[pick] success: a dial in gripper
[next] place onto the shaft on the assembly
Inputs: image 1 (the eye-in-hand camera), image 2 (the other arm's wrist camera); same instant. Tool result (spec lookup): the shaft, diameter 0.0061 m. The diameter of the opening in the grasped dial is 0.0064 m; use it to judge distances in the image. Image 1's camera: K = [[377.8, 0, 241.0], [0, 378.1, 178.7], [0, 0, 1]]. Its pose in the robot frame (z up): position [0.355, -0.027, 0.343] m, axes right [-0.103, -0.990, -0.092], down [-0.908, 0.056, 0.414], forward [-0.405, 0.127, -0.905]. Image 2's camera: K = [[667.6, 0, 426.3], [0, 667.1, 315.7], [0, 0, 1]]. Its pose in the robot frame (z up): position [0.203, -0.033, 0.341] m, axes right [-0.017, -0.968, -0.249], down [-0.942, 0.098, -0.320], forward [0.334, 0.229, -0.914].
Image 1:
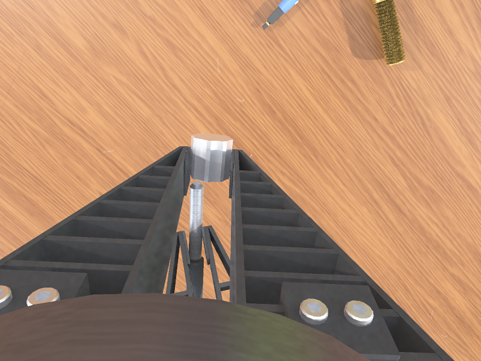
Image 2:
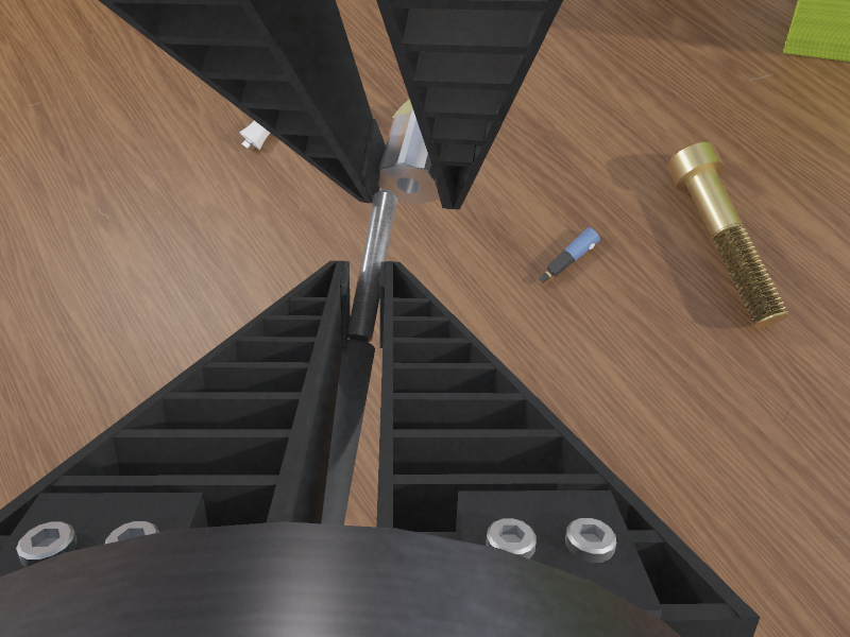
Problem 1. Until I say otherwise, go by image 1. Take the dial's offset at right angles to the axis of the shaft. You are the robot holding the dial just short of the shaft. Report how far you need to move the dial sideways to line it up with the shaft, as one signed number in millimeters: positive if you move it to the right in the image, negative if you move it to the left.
-5.2 mm

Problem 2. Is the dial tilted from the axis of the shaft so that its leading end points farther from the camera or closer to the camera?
Closer

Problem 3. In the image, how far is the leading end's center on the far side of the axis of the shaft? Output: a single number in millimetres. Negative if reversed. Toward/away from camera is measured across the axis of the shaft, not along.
0.9

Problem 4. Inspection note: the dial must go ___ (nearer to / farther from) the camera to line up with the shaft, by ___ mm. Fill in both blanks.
Nearer to, 0.9 mm

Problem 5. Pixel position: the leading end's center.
(209, 176)

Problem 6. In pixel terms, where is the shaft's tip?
(196, 183)

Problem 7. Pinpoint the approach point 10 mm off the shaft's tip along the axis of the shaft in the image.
(197, 162)

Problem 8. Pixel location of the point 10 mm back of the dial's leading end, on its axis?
(210, 153)

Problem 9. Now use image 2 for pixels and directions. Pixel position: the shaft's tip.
(386, 192)

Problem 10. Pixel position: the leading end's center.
(408, 185)

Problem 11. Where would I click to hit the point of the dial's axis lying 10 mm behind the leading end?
(417, 154)

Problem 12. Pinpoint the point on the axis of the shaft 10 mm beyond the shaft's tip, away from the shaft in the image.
(393, 157)

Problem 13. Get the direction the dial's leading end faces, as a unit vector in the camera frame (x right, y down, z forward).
[-0.20, 0.89, -0.42]

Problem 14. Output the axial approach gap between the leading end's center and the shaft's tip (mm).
3.0

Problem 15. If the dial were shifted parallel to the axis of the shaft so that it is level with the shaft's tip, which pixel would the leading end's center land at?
(406, 196)

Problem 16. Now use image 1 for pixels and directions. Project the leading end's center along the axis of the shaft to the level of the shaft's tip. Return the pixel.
(208, 182)

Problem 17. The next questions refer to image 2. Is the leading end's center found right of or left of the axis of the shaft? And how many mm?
5.2 mm right

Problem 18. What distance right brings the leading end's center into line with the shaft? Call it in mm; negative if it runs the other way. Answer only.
-5.2

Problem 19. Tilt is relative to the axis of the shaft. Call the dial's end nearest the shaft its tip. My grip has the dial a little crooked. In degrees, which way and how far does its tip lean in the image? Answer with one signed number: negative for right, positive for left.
4°

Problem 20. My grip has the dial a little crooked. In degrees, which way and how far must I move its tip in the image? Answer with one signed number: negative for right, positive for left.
-4°
